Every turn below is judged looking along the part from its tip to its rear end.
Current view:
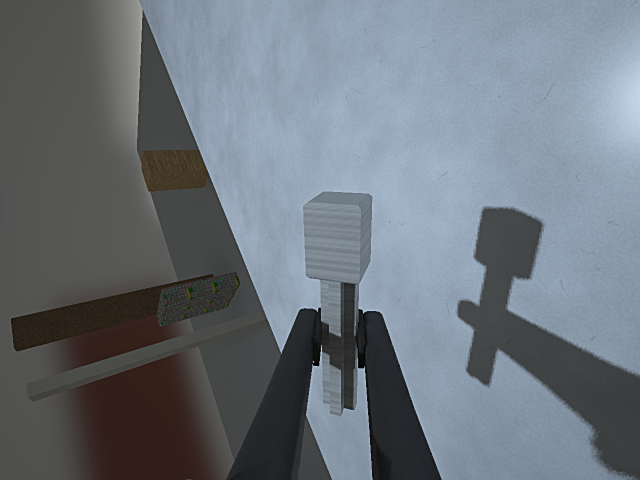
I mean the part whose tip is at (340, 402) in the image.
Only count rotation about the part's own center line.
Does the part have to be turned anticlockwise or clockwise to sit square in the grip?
Clockwise

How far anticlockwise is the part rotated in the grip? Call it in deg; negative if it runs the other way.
15
